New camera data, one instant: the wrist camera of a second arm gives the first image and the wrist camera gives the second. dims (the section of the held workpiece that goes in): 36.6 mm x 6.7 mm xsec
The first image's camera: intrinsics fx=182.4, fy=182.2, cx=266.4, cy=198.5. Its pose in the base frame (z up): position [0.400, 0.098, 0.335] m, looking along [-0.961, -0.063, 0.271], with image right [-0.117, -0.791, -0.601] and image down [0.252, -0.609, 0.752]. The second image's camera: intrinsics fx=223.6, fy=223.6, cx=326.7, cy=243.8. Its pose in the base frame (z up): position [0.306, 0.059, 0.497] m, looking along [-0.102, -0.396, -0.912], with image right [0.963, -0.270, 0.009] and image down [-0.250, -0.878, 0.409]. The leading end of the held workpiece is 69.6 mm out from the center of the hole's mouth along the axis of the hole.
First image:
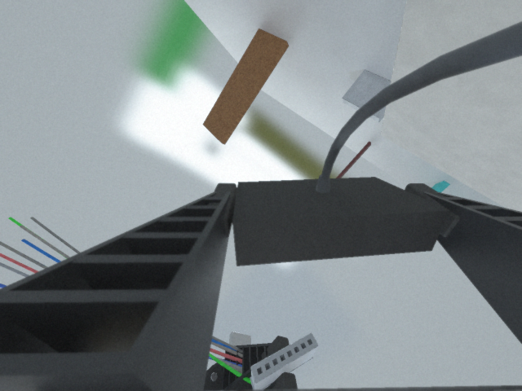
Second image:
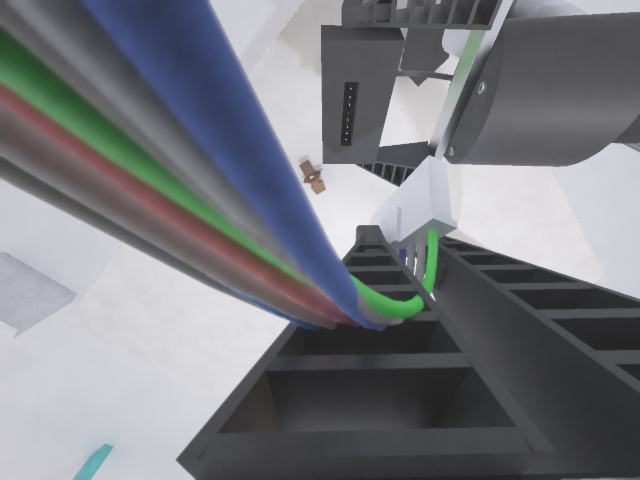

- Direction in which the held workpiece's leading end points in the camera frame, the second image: [0.19, -0.86, 0.48]

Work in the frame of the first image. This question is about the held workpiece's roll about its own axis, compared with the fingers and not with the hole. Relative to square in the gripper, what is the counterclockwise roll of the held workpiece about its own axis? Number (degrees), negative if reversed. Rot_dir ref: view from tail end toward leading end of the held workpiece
-18
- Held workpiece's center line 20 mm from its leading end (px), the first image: (282, 366)
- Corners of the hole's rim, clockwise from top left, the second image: (344, 82), (359, 82), (351, 146), (340, 146)
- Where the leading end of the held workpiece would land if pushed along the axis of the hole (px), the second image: (377, 90)

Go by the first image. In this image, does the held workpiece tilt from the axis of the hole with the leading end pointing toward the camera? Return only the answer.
Yes

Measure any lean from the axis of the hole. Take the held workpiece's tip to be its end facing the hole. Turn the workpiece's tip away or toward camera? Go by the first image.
away
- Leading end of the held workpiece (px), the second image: (401, 195)
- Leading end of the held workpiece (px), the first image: (286, 355)
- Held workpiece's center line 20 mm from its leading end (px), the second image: (399, 242)
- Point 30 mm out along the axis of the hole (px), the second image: (352, 154)

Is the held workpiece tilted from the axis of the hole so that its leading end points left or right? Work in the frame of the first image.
Right

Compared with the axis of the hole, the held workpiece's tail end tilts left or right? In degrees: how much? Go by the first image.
Left, 5°
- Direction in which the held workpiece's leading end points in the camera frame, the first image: [0.03, -0.81, -0.58]
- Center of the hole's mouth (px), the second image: (348, 118)
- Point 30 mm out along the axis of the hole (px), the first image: (312, 275)
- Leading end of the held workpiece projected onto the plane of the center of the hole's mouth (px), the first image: (293, 246)

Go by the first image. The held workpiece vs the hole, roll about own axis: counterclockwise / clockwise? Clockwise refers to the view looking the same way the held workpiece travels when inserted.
Clockwise
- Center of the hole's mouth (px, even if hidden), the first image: (318, 224)

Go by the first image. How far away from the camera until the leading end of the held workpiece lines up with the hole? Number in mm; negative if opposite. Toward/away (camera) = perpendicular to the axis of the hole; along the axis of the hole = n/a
18

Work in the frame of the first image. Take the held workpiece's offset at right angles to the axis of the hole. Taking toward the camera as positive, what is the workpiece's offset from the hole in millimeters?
18 mm
